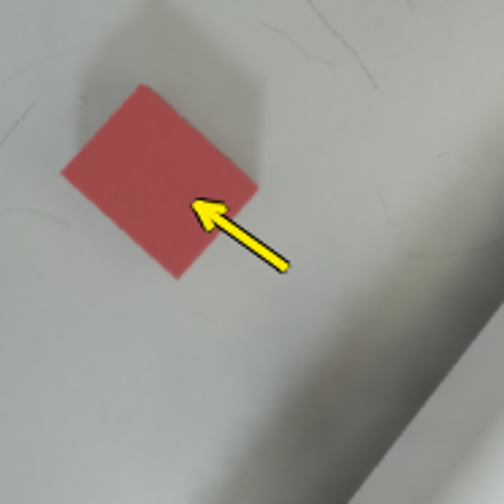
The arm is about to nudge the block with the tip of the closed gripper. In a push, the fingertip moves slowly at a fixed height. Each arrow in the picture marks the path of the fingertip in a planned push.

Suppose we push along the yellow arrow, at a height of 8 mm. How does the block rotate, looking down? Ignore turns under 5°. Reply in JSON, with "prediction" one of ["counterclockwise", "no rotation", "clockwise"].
{"prediction": "no rotation"}

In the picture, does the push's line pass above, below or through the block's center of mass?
Through it

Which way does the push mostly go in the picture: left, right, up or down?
left

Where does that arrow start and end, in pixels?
From (284, 266) to (198, 205)
